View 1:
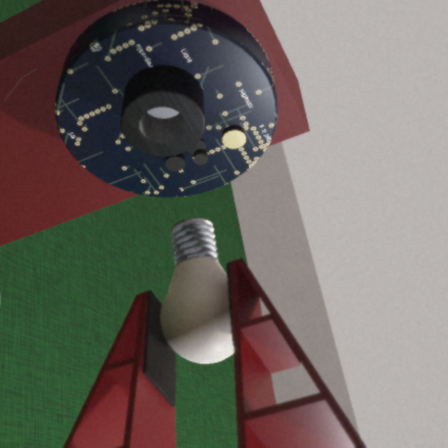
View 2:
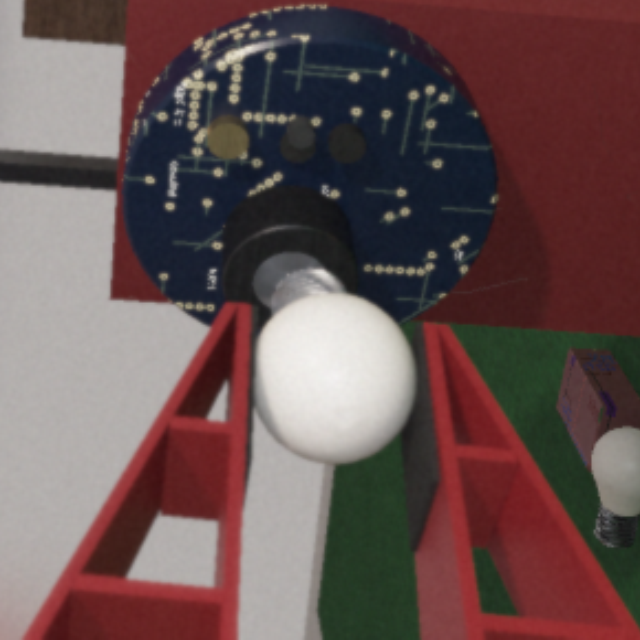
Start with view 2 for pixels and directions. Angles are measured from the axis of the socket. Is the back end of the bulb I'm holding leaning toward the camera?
Yes.
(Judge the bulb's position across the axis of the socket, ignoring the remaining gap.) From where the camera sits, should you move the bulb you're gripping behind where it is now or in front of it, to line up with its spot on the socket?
Behind
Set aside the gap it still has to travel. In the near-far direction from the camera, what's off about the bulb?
It's too near the camera.
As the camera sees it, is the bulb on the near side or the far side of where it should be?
the near side
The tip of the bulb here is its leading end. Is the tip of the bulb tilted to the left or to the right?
The tip is tilted to the left.
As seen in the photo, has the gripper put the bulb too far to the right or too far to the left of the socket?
It has put it too far to the right.
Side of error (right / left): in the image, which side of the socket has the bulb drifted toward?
Right
